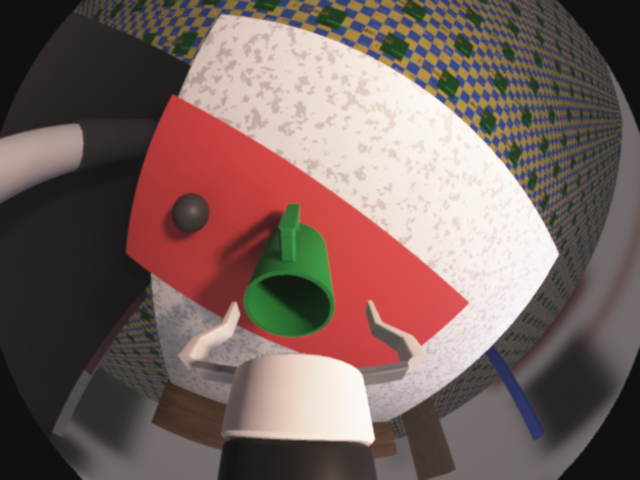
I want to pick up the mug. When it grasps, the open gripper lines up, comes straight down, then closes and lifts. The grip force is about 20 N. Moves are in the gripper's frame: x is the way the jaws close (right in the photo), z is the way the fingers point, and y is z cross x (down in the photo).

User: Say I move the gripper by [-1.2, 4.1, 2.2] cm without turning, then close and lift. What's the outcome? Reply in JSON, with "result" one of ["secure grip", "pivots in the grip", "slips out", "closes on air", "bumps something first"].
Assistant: {"result": "slips out"}

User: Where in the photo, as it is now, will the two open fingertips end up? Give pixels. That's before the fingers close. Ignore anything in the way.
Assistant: [242, 322] and [344, 323]

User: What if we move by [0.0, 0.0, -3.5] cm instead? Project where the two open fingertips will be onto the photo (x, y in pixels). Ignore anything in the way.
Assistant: [226, 341] and [376, 340]

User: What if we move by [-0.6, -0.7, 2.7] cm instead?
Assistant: [239, 282] and [354, 281]
